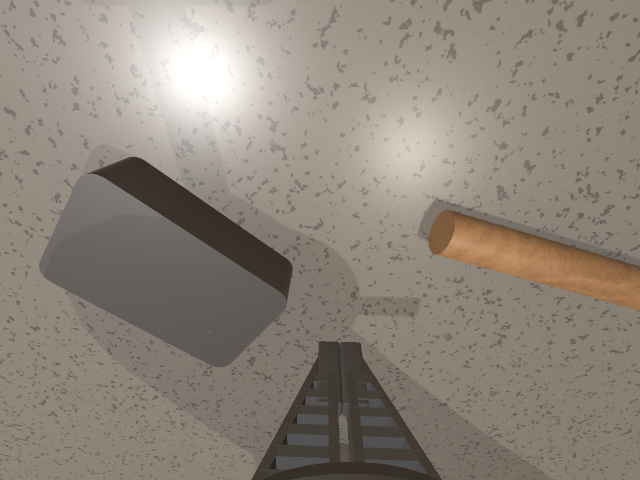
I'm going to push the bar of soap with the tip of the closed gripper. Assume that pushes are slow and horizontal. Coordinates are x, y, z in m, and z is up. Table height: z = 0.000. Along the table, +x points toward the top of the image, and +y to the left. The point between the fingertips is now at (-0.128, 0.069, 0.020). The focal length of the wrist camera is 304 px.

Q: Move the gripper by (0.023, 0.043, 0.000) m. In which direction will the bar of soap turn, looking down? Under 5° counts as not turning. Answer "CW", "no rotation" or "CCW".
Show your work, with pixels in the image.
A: The push goes from (339, 347) to (237, 307).
In the image, it goes mostly left.
The center of mass is at (179, 269). Projected to the push's height, it's at (171, 281).
The push's line passes through the center of mass.
Pushing left, through the center of mass, slides it with almost no turn.
Answer: no rotation

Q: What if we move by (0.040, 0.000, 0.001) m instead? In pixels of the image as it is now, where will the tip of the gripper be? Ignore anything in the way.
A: (342, 276)

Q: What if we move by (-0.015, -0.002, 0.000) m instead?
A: (342, 369)

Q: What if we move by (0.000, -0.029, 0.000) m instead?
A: (404, 348)

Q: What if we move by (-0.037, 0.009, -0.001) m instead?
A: (319, 397)

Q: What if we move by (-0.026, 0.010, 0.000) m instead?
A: (317, 384)

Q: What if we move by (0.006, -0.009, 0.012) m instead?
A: (362, 358)
